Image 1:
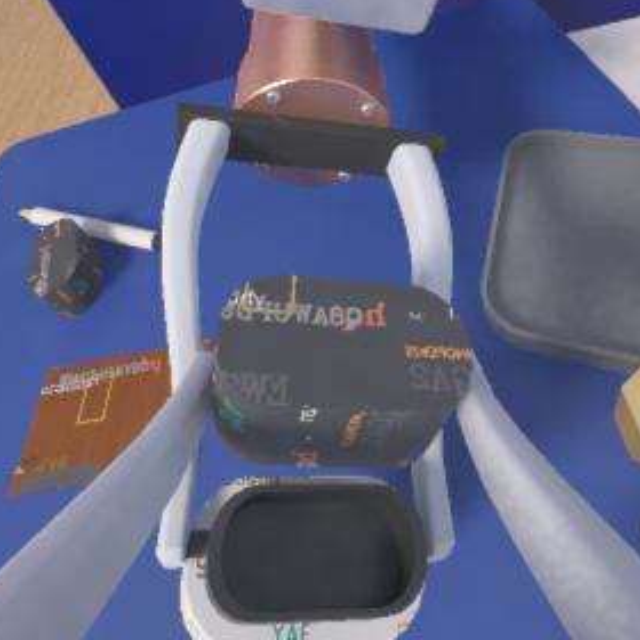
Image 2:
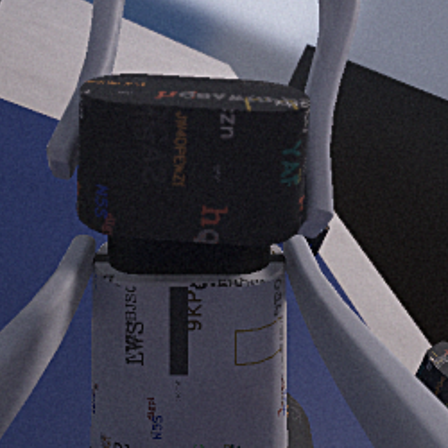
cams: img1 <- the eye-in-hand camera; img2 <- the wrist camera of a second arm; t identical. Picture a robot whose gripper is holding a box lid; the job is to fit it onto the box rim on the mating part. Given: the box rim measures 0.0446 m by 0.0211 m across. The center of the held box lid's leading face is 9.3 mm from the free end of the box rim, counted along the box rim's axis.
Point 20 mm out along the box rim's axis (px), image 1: [342, 532]
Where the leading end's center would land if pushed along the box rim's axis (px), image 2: [188, 250]
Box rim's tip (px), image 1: [320, 547]
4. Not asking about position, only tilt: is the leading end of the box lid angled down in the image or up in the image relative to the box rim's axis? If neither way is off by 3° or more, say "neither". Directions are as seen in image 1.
Down
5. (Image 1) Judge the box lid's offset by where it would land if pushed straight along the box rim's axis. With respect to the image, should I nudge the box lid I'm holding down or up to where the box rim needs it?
down
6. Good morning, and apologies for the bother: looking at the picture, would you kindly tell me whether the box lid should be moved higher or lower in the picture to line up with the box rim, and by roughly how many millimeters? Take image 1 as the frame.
Lower, by 24 mm
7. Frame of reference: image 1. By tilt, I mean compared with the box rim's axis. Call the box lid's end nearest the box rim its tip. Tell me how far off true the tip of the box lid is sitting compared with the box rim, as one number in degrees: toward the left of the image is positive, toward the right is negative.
-3°
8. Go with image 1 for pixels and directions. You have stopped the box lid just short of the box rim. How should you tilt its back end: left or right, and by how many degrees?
Right, 3°
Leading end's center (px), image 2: [189, 208]
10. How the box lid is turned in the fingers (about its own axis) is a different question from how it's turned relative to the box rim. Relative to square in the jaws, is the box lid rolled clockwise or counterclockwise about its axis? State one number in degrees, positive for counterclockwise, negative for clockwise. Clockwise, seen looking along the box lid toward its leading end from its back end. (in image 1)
+1
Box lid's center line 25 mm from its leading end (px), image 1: [345, 343]
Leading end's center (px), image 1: [327, 401]
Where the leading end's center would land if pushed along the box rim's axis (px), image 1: [319, 414]
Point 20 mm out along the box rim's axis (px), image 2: [189, 134]
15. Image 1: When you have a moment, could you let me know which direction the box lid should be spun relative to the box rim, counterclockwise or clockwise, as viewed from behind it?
Counterclockwise
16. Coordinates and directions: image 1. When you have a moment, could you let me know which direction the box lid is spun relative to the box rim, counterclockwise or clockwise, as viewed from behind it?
Clockwise
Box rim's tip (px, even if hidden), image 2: [189, 207]
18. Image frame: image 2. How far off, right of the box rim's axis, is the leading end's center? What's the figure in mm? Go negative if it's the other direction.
0
